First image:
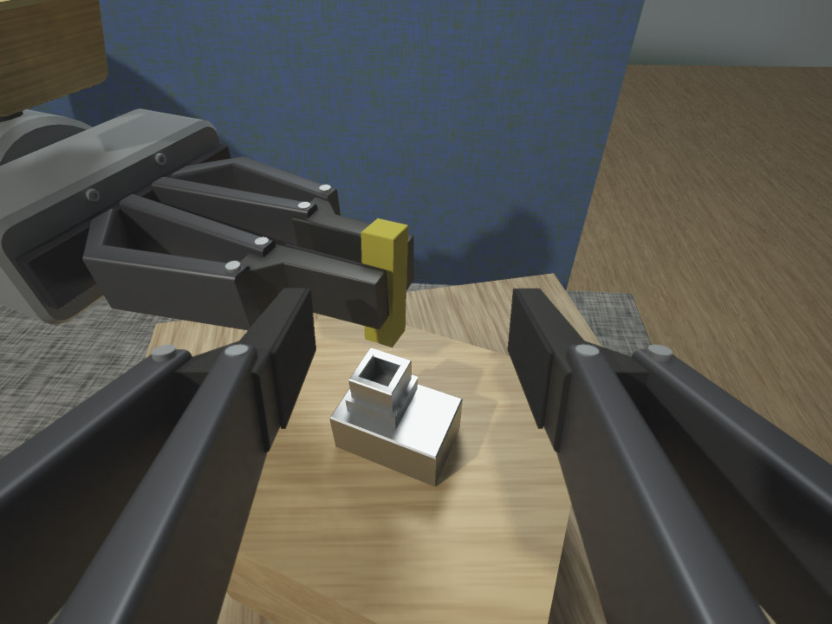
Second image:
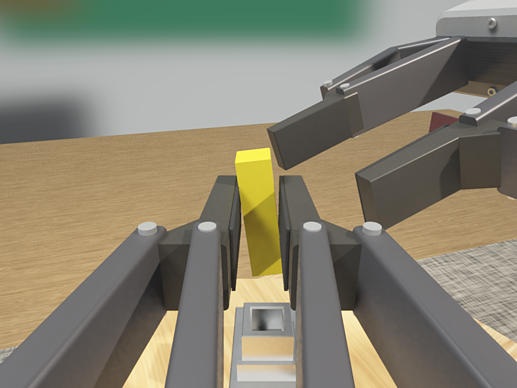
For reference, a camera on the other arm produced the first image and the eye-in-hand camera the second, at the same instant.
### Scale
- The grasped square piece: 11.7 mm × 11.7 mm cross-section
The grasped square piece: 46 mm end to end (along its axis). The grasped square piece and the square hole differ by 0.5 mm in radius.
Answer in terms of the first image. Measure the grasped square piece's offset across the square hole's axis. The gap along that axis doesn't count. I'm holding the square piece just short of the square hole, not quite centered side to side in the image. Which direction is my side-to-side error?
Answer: Rightward.
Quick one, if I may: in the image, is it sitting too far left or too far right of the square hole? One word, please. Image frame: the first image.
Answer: right
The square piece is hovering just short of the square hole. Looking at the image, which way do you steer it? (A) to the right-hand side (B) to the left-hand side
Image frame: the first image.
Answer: B
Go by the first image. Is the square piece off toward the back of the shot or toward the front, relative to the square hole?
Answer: Toward the front
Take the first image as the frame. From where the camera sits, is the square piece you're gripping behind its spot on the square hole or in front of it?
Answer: In front
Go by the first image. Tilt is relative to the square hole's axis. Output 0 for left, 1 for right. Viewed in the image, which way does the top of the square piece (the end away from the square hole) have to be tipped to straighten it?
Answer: 0
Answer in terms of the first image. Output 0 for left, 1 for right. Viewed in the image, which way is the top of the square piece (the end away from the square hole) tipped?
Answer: 1
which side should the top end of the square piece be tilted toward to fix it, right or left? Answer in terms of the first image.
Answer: left
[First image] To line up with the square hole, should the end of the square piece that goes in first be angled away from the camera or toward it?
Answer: away
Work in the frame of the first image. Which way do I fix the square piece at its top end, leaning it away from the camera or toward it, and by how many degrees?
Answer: Toward the camera, 6°
